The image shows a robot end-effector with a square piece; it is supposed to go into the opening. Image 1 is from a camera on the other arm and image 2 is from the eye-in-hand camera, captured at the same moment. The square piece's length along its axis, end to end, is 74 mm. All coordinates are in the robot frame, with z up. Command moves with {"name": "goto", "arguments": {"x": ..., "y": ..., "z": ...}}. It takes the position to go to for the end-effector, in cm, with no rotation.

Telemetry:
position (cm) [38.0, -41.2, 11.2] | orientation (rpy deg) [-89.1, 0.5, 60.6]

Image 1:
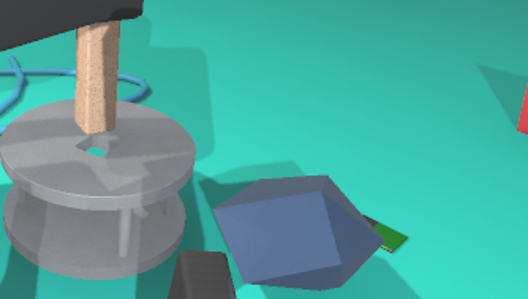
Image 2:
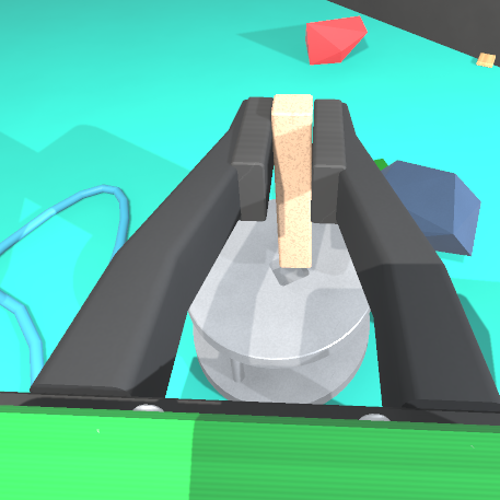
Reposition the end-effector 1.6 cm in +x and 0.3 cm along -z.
{"name": "goto", "arguments": {"x": 39.6, "y": -41.2, "z": 10.9}}
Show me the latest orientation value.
[-89.1, 0.5, 60.6]
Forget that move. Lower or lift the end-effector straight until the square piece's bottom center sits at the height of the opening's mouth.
{"name": "goto", "arguments": {"x": 38.0, "y": -41.2, "z": 10.1}}
